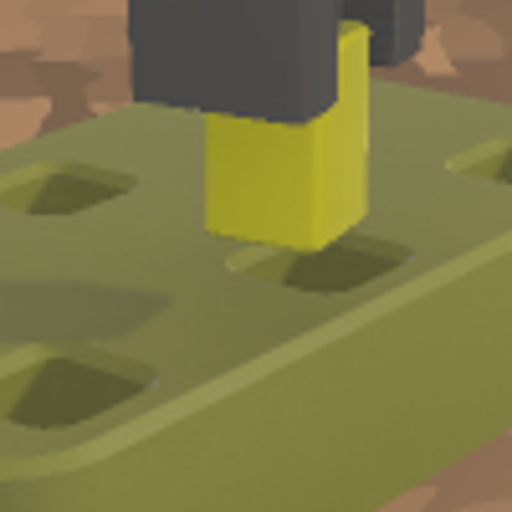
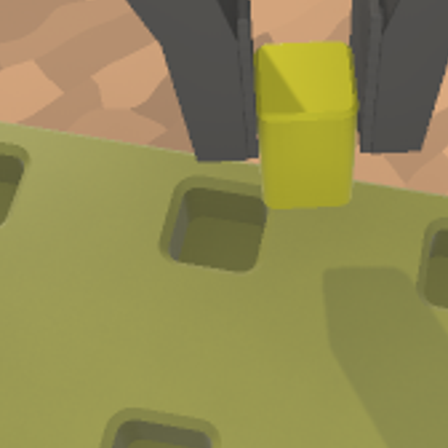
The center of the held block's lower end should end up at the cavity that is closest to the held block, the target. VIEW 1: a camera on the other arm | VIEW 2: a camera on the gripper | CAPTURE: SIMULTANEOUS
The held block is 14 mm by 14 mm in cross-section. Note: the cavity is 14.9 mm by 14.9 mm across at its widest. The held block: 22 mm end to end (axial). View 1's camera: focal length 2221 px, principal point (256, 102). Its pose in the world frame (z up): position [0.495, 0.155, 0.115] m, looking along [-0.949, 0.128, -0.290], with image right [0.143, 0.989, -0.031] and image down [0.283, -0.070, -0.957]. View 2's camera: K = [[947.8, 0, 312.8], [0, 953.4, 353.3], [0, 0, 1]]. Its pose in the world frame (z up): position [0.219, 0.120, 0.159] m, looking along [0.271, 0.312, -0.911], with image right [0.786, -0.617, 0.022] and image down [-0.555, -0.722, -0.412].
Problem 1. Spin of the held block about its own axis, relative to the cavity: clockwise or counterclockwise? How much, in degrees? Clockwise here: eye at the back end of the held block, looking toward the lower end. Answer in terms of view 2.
Counterclockwise, 14.1 degrees

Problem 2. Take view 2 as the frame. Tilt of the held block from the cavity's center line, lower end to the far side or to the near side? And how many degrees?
Near side, 2.0 degrees

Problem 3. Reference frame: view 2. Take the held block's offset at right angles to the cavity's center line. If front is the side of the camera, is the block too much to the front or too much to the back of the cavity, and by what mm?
Too much to the back, 2.9 mm.

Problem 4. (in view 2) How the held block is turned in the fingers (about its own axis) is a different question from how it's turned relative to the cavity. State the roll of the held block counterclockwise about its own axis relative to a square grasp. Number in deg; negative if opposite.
0.0

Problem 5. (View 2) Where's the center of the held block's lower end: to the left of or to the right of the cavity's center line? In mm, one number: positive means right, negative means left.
14.5

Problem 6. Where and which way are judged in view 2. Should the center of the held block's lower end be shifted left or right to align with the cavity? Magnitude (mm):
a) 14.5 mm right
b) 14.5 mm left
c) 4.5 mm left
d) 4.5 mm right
b

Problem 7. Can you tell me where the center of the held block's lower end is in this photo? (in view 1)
(285, 226)

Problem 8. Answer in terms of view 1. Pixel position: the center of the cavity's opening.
(319, 258)

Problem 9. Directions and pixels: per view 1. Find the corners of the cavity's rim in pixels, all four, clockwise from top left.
(227, 263), (309, 226), (411, 252), (330, 291)

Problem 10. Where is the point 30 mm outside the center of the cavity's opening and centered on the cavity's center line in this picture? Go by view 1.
(313, 2)

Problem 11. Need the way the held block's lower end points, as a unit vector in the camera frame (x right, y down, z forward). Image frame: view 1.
[-0.01, 0.96, 0.29]

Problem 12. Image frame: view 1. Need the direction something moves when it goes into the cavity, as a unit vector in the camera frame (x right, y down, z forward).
[0.03, 0.96, 0.29]

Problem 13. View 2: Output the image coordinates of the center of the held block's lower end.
(305, 173)

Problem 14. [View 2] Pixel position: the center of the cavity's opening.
(218, 224)

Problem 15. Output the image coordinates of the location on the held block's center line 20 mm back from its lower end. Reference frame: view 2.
(305, 85)

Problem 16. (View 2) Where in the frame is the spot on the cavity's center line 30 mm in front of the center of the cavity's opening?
(203, 106)

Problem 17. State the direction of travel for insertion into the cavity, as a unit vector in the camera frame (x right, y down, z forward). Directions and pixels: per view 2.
[-0.02, 0.41, 0.91]

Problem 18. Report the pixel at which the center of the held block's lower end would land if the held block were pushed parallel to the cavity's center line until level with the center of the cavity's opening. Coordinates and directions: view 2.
(304, 205)

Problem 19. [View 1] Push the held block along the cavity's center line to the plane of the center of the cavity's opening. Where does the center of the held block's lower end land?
(288, 306)
